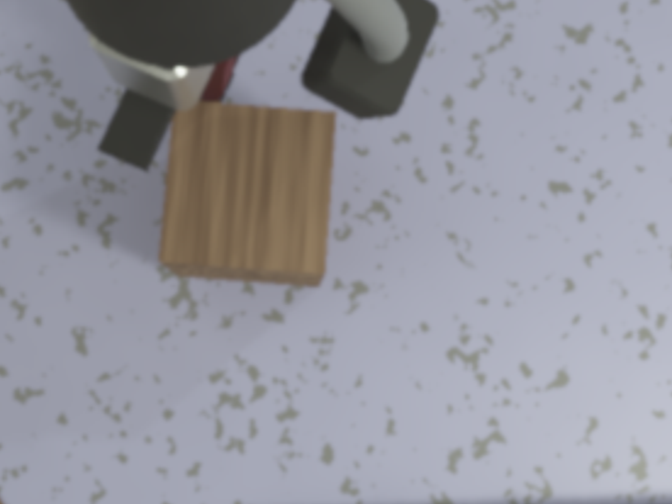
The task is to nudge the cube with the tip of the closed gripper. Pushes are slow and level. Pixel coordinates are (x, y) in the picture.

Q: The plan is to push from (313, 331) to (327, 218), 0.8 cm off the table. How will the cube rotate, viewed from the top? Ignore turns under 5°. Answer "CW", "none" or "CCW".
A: CCW
